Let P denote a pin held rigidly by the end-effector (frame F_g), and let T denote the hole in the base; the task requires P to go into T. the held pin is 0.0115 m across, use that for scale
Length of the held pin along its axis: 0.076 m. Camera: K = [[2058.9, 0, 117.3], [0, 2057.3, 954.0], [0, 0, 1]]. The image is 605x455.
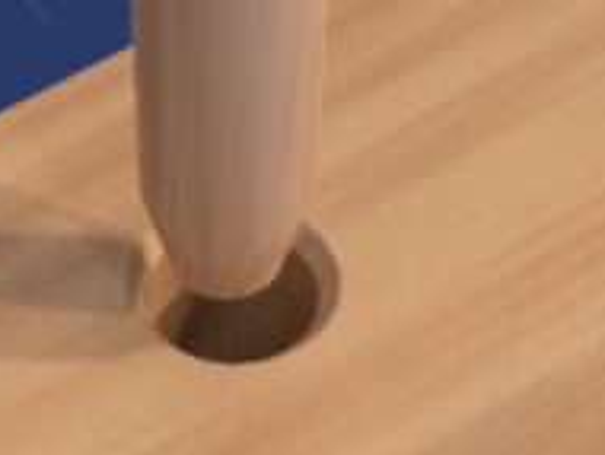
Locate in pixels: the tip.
(225, 256)

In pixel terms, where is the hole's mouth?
(232, 281)

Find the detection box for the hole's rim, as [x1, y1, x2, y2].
[143, 216, 321, 350]

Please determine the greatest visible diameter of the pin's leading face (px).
112 px

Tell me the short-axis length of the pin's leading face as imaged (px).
83 px

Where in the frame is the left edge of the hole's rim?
(143, 278)

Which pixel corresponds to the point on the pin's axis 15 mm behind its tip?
(227, 72)

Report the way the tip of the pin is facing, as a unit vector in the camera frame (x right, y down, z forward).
[0.04, 0.45, 0.89]

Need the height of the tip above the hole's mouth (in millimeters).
4.1 mm

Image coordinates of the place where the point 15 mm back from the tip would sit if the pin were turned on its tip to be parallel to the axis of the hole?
(234, 74)

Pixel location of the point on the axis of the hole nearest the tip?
(234, 237)

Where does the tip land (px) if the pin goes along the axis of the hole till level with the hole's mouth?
(223, 300)

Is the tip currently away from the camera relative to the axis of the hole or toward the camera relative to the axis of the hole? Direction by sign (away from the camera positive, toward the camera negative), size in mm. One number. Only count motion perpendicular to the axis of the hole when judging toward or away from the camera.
-1.8

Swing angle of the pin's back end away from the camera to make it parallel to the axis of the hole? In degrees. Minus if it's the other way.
-1
